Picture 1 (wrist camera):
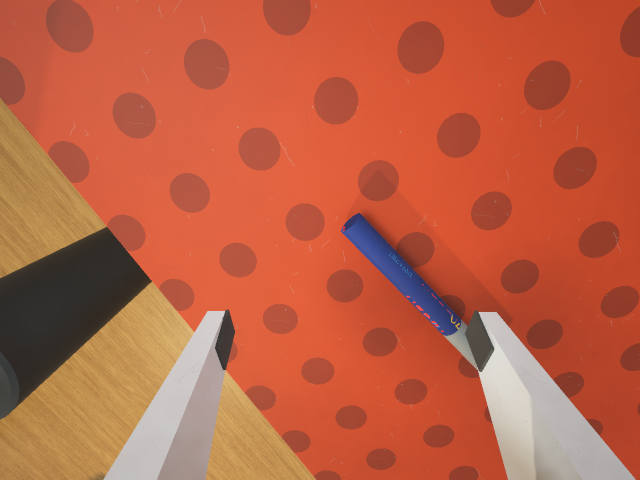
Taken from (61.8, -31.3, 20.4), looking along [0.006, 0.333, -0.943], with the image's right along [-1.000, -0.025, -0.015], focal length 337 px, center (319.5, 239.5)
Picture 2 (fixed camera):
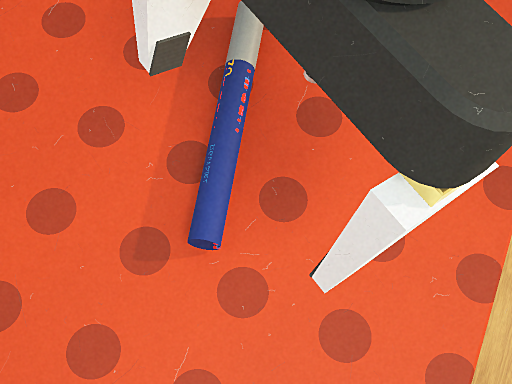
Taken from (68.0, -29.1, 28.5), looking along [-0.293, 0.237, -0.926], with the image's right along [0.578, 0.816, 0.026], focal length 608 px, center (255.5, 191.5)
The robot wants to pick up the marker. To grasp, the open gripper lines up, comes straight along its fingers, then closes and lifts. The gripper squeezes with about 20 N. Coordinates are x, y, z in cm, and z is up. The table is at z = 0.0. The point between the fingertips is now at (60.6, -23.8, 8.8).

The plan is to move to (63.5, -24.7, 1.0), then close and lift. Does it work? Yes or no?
No

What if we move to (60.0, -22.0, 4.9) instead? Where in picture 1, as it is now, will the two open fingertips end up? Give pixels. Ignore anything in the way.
(264, 310) and (444, 311)

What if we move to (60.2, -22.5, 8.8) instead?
(244, 348) and (473, 350)

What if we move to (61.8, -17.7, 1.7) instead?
(247, 339) and (389, 340)
